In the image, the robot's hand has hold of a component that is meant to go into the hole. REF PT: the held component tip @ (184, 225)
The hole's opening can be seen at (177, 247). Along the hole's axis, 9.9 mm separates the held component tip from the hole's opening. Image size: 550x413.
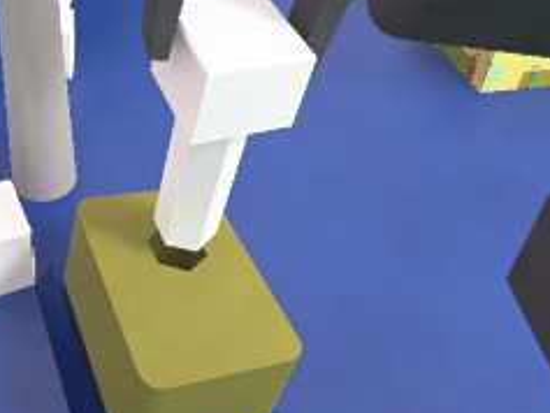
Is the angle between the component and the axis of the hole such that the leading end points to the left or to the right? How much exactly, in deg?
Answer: 1° right

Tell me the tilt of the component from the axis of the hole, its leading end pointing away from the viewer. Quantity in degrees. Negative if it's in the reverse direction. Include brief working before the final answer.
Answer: Leading end at (184, 225)
50 mm back along its center line: (213, 119)
If it were straight, that would be at (222, 103)
The difference has a component of 15.9 px toward the viewer
At about 1.88 px/mm, that's 15.9 / 1.88 = 8.5 mm
Its back end leans asin(8.5 / 50) = 10° that way, so its leading end points away from the viewer
=> 10
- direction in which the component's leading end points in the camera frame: [-0.12, 0.74, 0.67]
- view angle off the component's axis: 38°
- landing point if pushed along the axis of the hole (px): (178, 246)
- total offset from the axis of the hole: 0.9 mm
